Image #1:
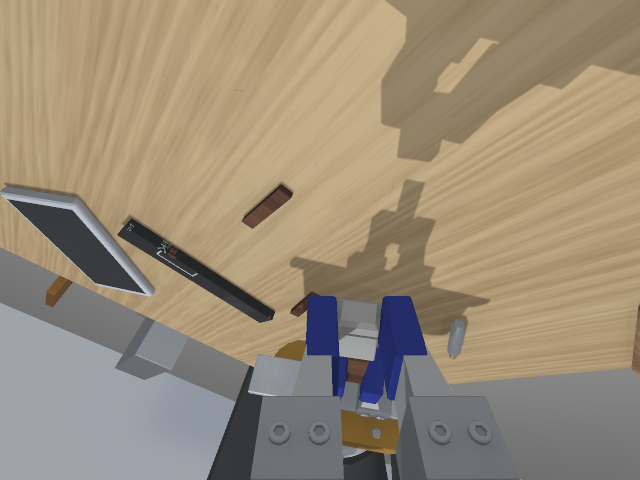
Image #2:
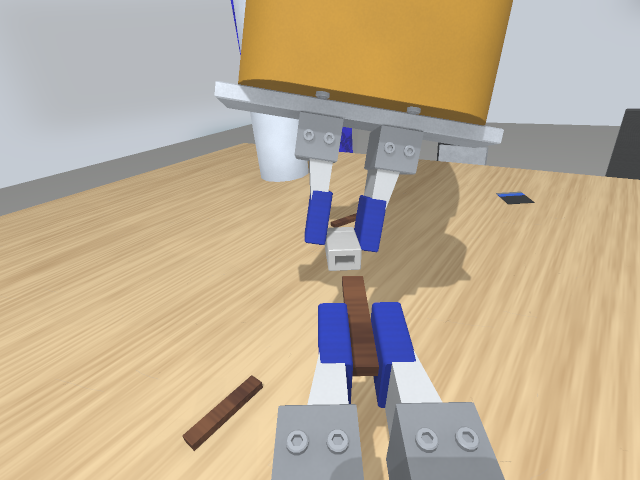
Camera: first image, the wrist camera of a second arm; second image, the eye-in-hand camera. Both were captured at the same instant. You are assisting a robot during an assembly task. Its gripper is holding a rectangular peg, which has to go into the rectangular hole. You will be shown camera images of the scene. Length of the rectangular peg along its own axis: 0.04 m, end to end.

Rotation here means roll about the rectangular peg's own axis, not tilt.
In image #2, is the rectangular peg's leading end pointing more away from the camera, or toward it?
away

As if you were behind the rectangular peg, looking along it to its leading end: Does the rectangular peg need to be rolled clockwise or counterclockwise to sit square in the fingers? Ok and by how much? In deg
0°
